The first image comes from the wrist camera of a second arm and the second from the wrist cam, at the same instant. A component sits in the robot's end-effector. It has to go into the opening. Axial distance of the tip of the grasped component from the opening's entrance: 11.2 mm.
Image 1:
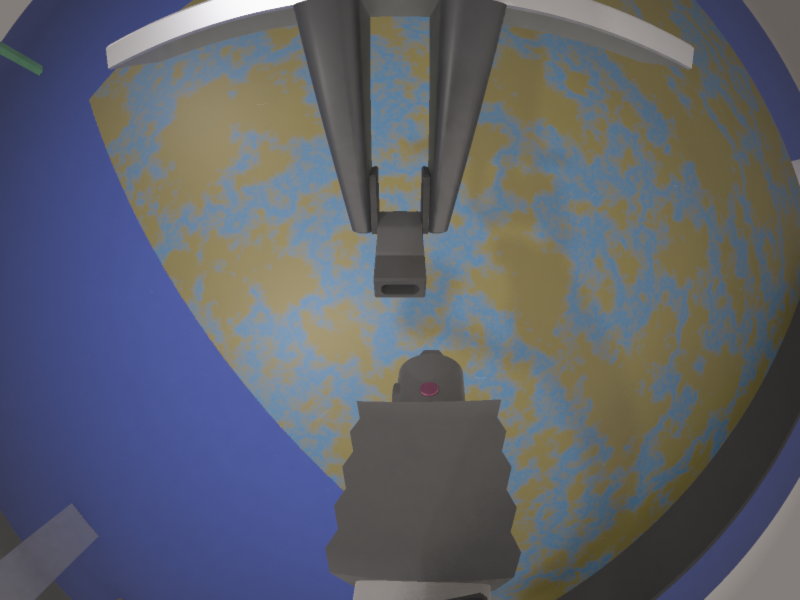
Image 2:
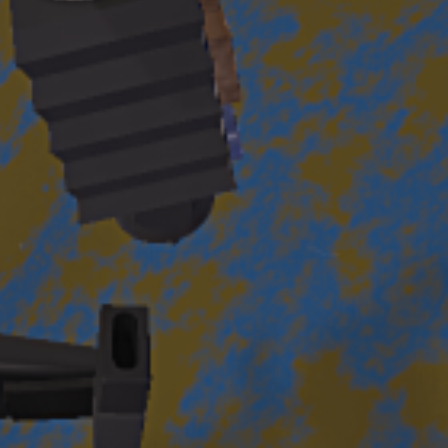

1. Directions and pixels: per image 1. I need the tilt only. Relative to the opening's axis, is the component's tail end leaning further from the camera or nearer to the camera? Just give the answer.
Nearer

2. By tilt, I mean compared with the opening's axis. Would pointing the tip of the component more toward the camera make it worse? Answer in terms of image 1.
No

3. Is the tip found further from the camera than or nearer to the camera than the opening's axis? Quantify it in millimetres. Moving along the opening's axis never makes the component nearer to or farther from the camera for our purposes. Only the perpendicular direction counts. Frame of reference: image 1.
Further, 4 mm

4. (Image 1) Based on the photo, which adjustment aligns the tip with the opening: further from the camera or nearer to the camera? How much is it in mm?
Nearer, 4 mm

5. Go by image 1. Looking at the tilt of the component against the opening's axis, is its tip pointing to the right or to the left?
Right

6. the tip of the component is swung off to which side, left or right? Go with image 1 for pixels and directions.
right

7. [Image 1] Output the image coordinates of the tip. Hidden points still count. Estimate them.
[431, 351]

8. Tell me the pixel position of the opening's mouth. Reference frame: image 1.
[399, 289]

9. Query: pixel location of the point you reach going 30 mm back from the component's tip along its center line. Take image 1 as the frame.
[426, 519]

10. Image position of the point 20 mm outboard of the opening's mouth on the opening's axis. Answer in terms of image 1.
[399, 385]

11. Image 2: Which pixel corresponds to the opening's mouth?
[125, 340]

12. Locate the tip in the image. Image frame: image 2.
[172, 232]

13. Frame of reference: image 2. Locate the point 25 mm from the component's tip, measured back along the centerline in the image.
[123, 60]

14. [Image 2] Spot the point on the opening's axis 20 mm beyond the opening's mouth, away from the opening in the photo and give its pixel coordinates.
[138, 216]

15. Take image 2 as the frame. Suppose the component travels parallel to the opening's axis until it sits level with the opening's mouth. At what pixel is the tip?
[162, 298]

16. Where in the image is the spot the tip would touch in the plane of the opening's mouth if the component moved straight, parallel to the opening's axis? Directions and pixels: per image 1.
[427, 304]
